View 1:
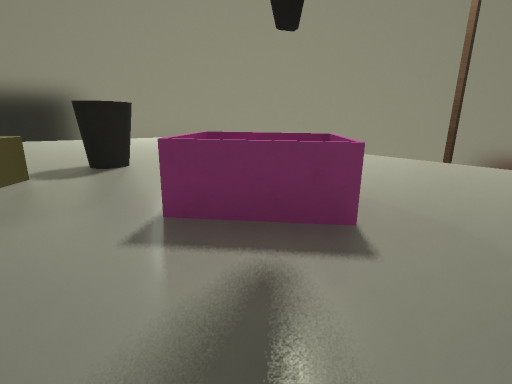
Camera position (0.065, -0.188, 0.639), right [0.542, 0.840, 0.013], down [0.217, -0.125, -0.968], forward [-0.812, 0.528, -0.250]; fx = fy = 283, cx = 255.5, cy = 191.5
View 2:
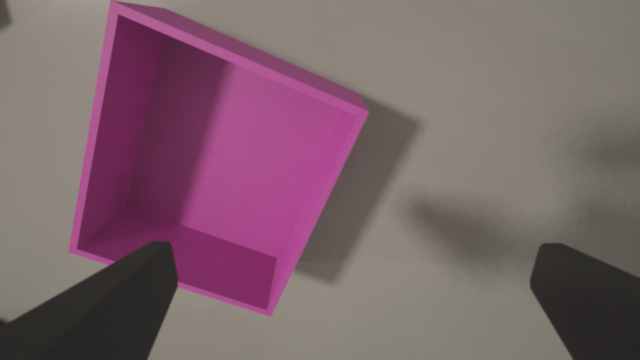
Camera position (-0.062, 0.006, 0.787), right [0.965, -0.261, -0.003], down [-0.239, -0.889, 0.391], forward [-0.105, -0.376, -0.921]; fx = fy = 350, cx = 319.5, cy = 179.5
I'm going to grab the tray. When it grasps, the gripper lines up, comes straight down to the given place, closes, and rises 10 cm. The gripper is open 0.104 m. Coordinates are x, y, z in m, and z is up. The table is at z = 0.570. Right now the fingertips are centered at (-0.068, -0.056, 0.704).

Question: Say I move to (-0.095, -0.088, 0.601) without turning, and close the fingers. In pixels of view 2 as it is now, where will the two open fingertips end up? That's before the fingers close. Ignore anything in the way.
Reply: (221, 212) and (394, 213)

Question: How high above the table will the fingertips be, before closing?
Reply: 0.031 m

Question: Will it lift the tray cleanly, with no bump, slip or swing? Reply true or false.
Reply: true
